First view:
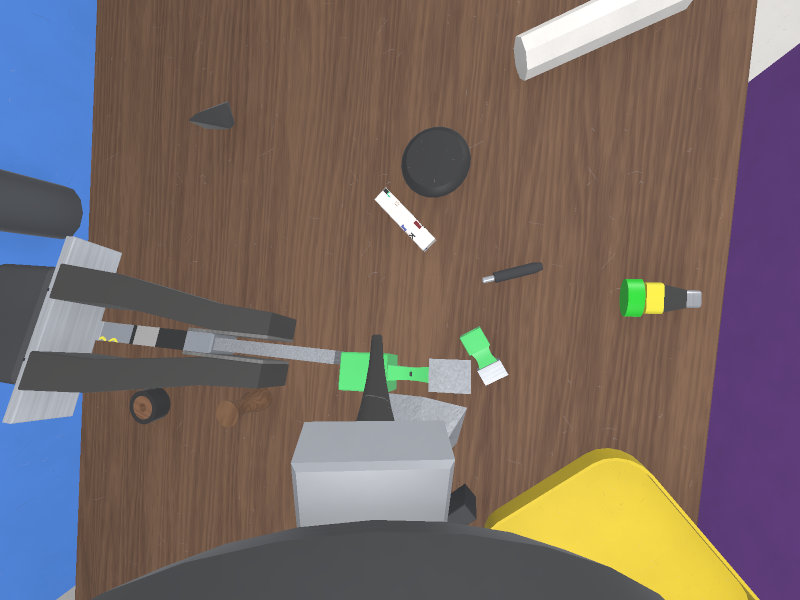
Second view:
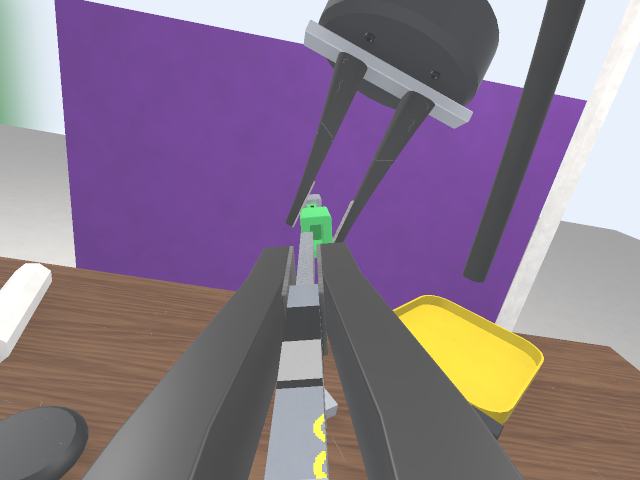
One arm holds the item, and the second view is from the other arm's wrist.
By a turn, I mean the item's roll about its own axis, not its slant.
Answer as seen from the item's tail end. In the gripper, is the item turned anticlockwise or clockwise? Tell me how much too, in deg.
30° clockwise

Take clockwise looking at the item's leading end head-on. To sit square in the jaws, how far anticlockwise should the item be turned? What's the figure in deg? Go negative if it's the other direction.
-30

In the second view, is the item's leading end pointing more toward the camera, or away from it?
Toward

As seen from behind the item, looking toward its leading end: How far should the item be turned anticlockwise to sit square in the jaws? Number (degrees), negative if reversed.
30
